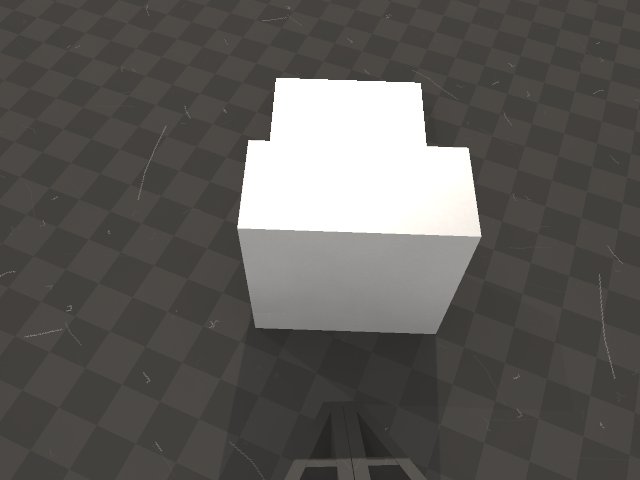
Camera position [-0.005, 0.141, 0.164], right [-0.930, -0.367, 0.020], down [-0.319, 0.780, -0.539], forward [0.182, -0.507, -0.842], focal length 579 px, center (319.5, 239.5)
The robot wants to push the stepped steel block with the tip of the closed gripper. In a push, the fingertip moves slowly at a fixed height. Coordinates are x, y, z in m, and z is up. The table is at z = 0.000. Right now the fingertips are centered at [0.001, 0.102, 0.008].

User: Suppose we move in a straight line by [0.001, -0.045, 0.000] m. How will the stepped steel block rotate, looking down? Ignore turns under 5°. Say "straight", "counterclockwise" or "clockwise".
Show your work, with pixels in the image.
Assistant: The push goes from [342, 432] to [390, 291].
In the image, it goes mostly up.
The center of mass is at [349, 212]. Projected to the push's height, it's at [347, 233].
The push's line passes right of the center of mass.
Pushing up, right of the center of mass, turns it counterclockwise.
Answer: counterclockwise

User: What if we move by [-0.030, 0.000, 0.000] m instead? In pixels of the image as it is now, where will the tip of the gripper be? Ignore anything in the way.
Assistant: [451, 477]

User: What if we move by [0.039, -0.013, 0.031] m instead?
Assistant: [214, 288]

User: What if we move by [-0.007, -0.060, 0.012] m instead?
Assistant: [438, 239]

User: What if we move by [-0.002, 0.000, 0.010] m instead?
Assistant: [353, 425]
